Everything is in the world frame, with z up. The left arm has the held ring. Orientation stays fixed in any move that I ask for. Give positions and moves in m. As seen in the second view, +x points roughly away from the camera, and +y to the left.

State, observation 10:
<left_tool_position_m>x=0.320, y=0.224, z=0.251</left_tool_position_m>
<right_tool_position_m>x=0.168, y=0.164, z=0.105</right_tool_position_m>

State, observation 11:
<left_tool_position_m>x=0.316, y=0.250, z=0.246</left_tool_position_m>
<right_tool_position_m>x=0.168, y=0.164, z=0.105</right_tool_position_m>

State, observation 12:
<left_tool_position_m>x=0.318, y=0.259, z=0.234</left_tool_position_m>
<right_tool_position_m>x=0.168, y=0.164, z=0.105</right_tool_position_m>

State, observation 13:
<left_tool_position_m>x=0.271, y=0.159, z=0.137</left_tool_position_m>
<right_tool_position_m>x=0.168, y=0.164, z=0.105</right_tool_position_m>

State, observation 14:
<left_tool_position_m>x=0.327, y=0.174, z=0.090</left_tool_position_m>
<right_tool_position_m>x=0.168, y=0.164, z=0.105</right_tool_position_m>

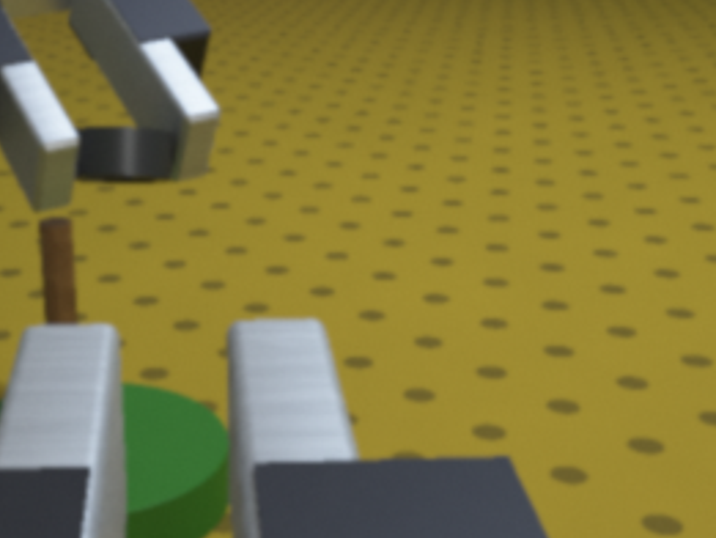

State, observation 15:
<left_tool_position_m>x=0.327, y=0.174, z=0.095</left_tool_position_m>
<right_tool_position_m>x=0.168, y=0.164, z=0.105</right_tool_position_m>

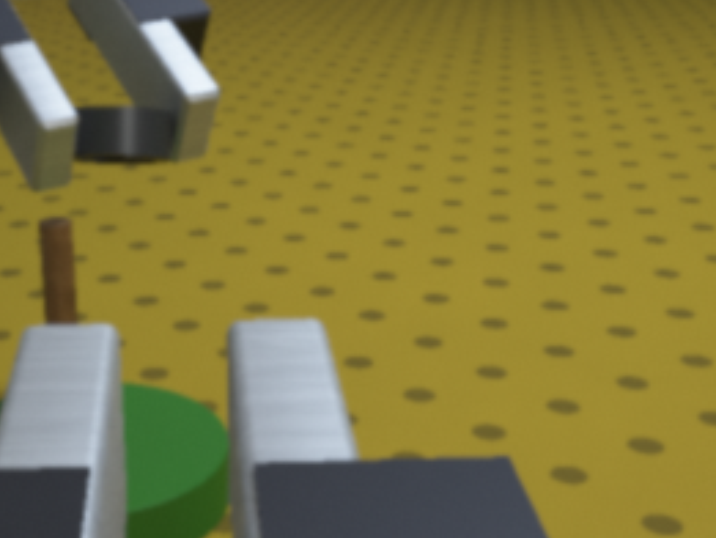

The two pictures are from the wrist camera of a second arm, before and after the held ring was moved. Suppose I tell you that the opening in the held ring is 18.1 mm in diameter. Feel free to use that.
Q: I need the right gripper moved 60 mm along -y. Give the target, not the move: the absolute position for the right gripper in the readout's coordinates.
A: x=0.168, y=0.104, z=0.105
